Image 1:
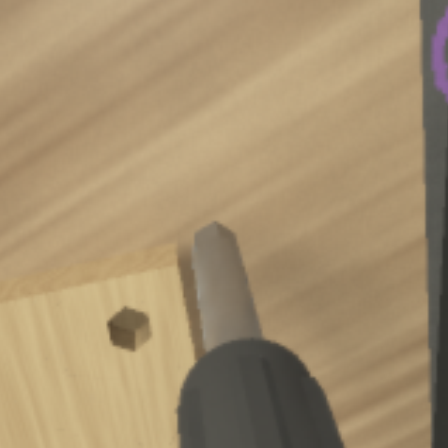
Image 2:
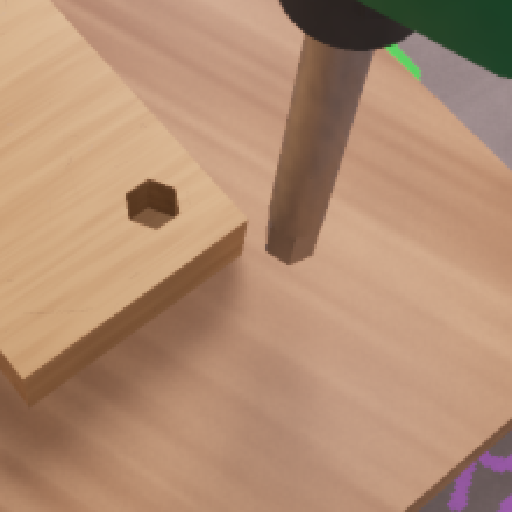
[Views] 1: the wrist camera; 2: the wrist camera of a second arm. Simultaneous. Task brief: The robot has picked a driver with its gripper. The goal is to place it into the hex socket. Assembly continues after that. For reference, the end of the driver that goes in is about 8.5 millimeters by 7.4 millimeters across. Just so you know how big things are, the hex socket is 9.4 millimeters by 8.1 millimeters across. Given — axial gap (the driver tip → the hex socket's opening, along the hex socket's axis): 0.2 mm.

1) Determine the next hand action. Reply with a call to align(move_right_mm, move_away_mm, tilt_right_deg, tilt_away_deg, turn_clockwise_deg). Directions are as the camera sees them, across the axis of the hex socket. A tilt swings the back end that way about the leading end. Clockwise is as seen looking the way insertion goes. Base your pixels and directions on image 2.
align(-22.1, 3.6, 0, 0, -13)
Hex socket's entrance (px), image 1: (129, 329)
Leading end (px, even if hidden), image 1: (213, 243)
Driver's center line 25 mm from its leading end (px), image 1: (223, 292)
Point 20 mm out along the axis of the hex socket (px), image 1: (128, 373)
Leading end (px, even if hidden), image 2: (289, 242)
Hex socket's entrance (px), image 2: (152, 203)
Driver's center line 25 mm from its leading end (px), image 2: (309, 163)
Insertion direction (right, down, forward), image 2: [-0.05, 0.48, 0.88]
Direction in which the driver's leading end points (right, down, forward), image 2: [-0.05, 0.48, 0.88]
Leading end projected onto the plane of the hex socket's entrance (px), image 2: (289, 243)
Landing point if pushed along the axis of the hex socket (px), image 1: (213, 243)
